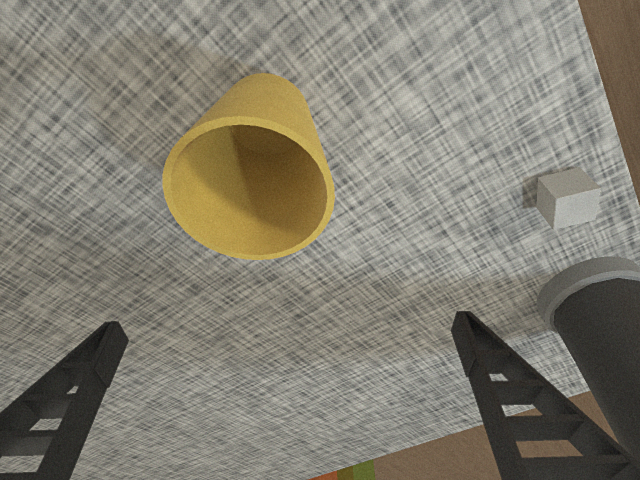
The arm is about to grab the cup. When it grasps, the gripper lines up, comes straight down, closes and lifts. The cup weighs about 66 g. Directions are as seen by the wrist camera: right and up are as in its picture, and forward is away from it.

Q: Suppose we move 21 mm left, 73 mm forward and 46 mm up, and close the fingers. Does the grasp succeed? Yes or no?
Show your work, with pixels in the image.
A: Open fingertips: [155, 198] and [356, 192]
Their height above the table: 86 mm
Way in: clear.
The fingers overlap it by 6 mm from their tips.
Width at the pads: 76 mm
Once gripped, the pads press on it head-on.
Weight: about 66 g
Center of mass: [260, 149], 6 mm horizontally from the middle of where it's gripped
The pads can hold that.
Answer: Yes
